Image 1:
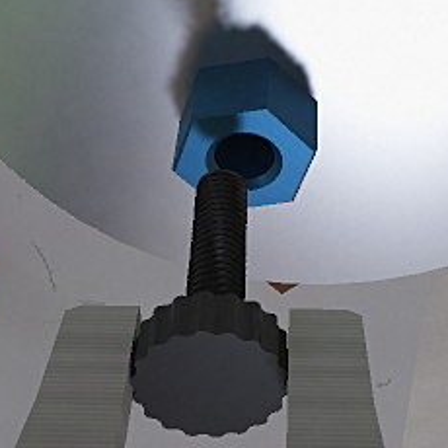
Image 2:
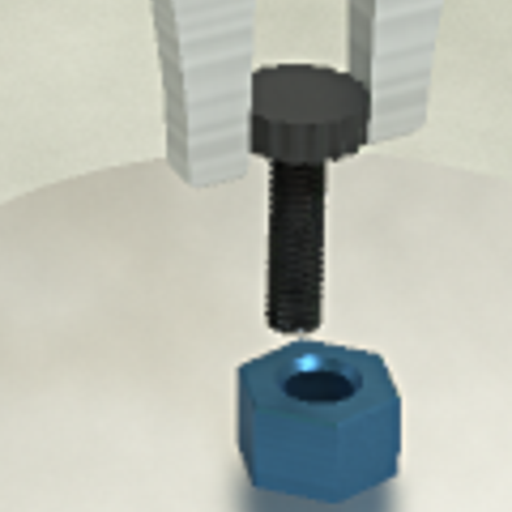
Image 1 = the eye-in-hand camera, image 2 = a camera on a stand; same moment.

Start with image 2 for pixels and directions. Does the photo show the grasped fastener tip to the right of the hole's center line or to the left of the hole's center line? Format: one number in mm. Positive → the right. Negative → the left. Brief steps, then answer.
Tip at (293, 323), hole at (318, 379)
Gap along the axis ≈ 6.4 mm
Pushed straight in, it lands at (292, 376)
Its miss has a component of 26.3 px to the left
Scale that way ≈ 9.63 px/mm
Offset = 26.3 / 9.63 = 2.7 mm
Answer: -2.7
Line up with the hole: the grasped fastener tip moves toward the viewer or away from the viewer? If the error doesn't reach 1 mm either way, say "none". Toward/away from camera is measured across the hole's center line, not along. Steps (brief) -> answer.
Image 2: tip at (293, 323), hole at (318, 379)
Image 1: tip at (222, 187), hole at (244, 161)
Let g be the gap along the axis, d the offset away from image 2's camera, and s the offset to the right in image 2
s ≈ -2.7 mm
In image 2 it looks 5.7 mm out along the axis: 0.85 g + 0.52 d = 5.7
In image 1 it looks 3.0 mm out along the axis: 0.67 g - 0.66 d + 0.34 s = 3.0
Solving: g = 6.4 mm, d = 0.5 mm
Answer: none
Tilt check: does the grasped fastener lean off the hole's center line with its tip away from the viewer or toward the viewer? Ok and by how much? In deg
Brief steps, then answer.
If it were straight, the grasped fastener would be seen about 59° from end-on
It's seen about 61° from end-on
Its tail end leans 61 - 59 = 2° away from the viewer, so its tip points toward the viewer
Answer: Toward, 2°
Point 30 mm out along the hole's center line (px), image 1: (227, 378)
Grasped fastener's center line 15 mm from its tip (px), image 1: (215, 289)
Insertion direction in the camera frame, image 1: [0.01, -0.52, 0.85]
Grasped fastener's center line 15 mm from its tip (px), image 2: (297, 194)
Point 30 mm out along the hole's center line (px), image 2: (324, 126)
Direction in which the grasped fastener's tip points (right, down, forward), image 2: [0.02, 0.94, 0.35]
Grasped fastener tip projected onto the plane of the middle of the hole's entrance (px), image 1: (226, 149)
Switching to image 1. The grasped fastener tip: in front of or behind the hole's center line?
In front
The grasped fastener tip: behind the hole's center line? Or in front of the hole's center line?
In front
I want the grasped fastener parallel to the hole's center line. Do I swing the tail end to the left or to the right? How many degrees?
Left, 1°
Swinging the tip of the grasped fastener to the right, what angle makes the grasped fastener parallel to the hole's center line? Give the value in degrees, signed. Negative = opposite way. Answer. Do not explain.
1
